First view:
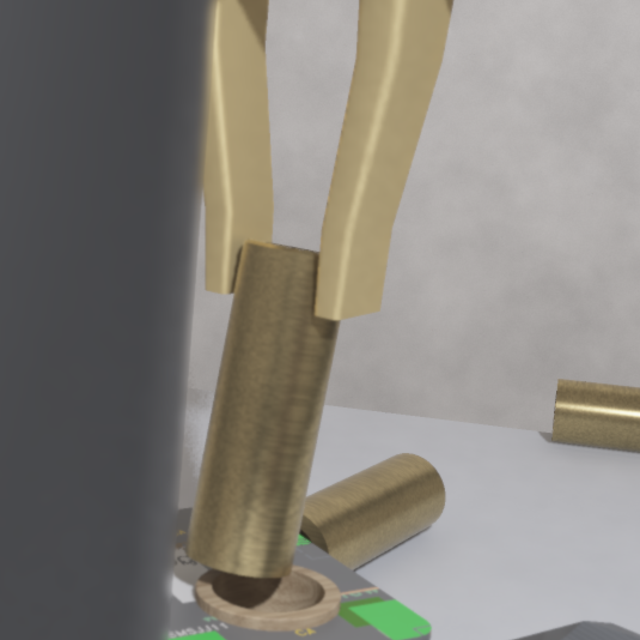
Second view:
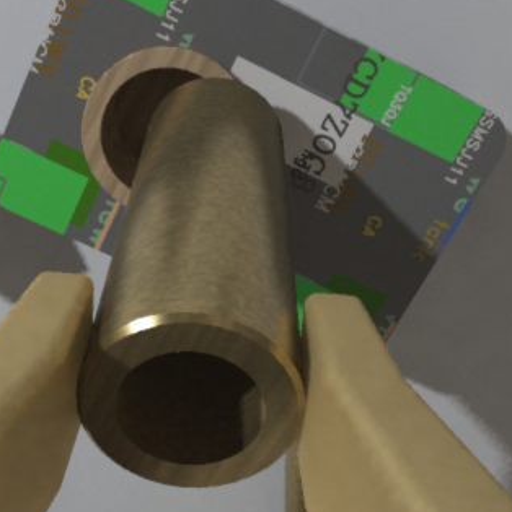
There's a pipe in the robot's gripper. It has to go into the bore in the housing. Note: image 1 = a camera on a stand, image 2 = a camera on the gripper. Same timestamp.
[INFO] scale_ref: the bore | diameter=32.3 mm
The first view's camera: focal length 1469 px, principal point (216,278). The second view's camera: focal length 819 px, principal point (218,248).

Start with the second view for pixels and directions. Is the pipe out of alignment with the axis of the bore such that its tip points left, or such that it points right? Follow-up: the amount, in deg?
1 degree right

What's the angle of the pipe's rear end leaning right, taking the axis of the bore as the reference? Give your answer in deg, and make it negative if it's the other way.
-1
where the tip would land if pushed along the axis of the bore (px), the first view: (237,577)
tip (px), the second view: (215,142)

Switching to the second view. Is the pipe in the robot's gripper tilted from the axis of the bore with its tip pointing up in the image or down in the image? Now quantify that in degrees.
11 degrees up

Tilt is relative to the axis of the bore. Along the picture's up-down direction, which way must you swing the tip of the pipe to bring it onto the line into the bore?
Downward

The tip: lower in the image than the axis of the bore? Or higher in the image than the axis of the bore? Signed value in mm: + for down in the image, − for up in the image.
0.4
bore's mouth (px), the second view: (168,136)
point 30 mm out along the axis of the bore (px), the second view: (158,166)
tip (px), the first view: (238,560)
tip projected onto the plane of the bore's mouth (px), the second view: (215,138)
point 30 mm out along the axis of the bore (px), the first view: (275,487)
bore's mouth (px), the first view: (268,588)

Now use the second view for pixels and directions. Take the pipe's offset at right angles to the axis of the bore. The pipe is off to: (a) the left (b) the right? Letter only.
b

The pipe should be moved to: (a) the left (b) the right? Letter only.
a
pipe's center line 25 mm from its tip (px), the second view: (210,191)
